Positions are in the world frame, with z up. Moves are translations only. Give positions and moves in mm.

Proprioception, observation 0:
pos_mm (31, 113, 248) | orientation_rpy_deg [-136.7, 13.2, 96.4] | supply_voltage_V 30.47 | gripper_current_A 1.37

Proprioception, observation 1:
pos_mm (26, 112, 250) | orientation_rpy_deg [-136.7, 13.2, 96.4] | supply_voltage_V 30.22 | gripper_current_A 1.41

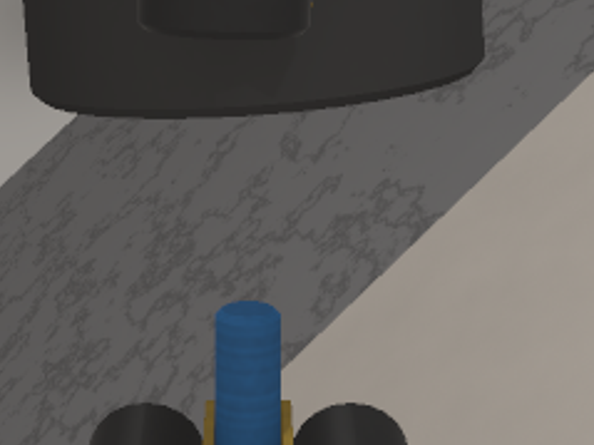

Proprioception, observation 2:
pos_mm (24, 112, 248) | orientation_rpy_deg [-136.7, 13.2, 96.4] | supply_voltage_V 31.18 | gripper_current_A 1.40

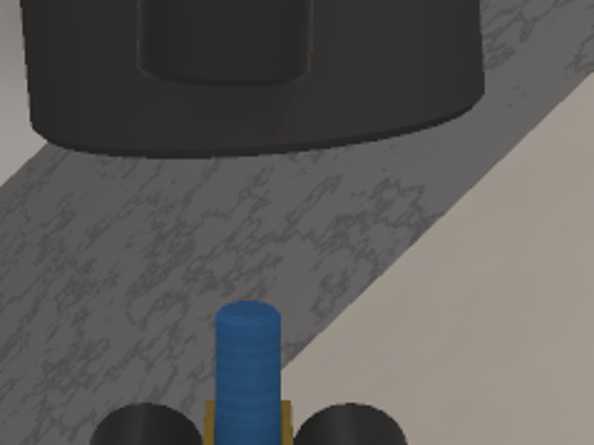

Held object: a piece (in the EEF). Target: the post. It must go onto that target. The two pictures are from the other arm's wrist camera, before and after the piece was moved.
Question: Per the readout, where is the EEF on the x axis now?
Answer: 24 mm
